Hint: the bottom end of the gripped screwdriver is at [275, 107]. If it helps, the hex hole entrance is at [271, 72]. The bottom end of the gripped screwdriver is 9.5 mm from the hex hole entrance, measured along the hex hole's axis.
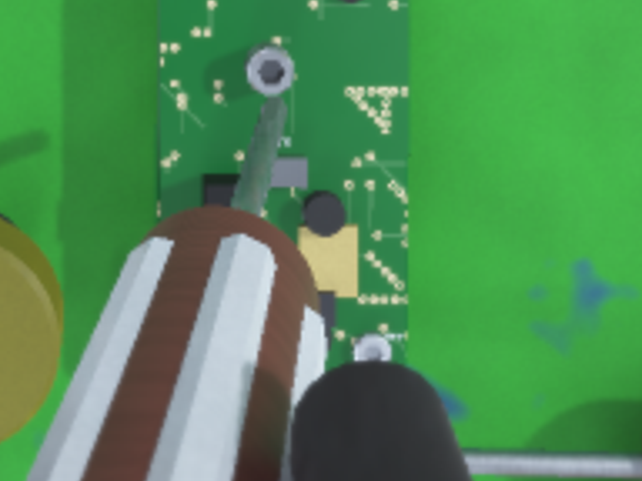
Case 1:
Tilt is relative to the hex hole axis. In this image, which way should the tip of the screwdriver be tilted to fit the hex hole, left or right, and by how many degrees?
Left, 12 degrees
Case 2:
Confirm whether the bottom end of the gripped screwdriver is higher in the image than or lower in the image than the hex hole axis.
lower
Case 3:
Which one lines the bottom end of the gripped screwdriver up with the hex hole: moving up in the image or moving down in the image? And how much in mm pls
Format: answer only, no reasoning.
up, 2.8 mm
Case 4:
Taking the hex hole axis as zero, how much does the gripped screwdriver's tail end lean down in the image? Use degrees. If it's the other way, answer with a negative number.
+6
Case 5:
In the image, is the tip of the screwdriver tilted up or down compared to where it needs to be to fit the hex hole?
up
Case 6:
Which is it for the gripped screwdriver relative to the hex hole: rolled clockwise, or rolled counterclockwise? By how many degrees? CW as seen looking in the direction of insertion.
Unclear from this view: somewhere between 20° clockwise and 12° counterclockwise. A closer look or another angle would help.
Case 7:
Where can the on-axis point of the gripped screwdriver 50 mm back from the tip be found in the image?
[228, 274]
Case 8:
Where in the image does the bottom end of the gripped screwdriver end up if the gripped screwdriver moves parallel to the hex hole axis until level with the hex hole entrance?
[267, 91]
